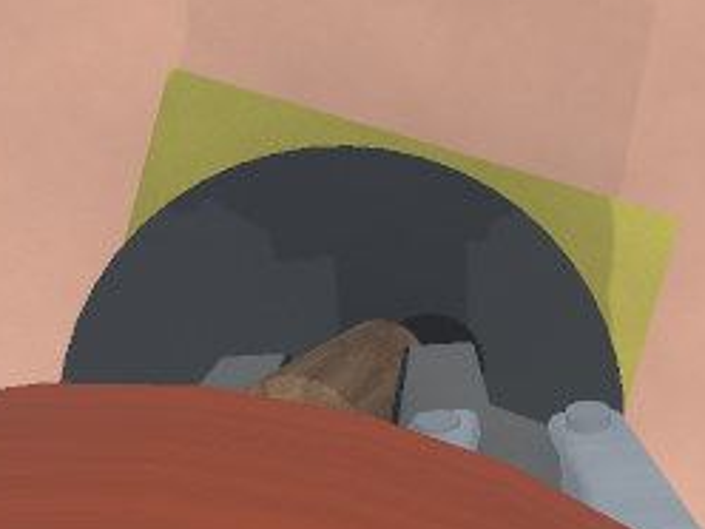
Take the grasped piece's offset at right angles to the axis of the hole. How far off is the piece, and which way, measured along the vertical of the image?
0.9 mm toward the top
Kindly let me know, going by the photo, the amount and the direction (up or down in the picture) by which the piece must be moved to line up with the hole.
Down, 0.9 mm
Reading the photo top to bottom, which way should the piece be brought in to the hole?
Toward the bottom
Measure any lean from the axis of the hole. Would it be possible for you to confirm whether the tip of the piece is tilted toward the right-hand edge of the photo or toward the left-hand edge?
It is tilted toward the right-hand edge.
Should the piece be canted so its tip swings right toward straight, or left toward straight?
Left
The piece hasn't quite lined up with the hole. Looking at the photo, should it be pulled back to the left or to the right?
It should be pulled back to the right.
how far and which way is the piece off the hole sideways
7.8 mm left
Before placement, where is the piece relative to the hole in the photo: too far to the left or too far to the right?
It's too far to the left.
